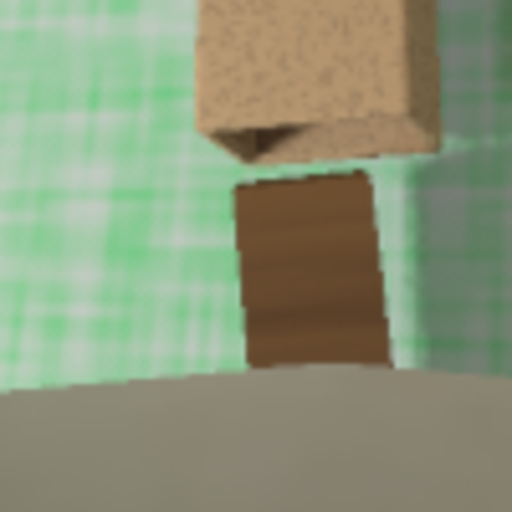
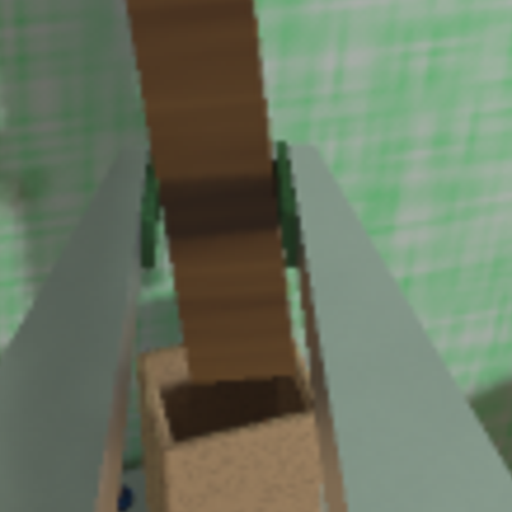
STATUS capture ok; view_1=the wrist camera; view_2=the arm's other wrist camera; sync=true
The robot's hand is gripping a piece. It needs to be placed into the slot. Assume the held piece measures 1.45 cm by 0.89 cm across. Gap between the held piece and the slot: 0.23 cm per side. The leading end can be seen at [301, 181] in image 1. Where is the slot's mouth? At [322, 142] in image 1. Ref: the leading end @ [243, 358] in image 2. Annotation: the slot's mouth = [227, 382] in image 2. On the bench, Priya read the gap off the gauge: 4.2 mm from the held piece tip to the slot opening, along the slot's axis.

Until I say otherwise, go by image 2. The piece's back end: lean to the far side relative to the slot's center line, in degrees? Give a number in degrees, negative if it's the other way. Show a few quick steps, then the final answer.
If it were straight, the piece would be seen about 40° from end-on
It's seen about 44° from end-on
Its back end leans 44 - 40 = 4° to the far side, so its leading end points to the near side
Answer: 4
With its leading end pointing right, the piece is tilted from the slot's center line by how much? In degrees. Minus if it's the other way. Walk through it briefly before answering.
Leading end at [243, 358]
50 mm back along its center line: [201, 59]
If it were straight, that would be at [239, 69]
The difference has a component of 38.0 px left
At about 8.26 px/mm, that's 38.0 / 8.26 = 4.6 mm
Its back end leans asin(4.6 / 50) = 5° that way, so its leading end points right
Answer: 5
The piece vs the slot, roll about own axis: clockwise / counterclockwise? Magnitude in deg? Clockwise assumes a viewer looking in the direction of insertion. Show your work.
Across its leading end, its midline runs from [197, 362] to [289, 354]
Matched to the slot, that would run from [199, 371] to [287, 345]
So it's rolled about 15° clockwise
Answer: 15° clockwise
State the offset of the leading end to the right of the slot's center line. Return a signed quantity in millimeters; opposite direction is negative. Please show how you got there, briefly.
Leading end at [243, 358], slot at [227, 382]
Gap along the axis ≈ 4.2 mm
Pushed straight in, it lands at [243, 379]
Its miss has a component of 16.3 px right
Scale that way ≈ 7.07 px/mm
Offset = 16.3 / 7.07 = 2.3 mm
Answer: 2.3
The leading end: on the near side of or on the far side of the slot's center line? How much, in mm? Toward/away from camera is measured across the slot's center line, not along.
0.6 mm to the far side
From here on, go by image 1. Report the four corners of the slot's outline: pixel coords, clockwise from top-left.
[217, 133], [397, 118], [422, 150], [256, 163]
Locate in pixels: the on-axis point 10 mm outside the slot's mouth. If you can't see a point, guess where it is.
[323, 234]
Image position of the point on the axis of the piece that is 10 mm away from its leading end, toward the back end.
[311, 275]
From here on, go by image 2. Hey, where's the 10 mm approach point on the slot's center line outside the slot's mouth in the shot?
[226, 333]
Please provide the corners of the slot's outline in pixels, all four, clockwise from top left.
[151, 360], [278, 331], [307, 406], [172, 439]
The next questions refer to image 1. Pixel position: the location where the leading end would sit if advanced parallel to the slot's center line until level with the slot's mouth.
[301, 143]
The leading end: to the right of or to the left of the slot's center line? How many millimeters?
2.3 mm left
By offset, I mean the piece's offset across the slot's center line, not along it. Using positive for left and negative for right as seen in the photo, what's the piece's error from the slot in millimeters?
+2.3 mm
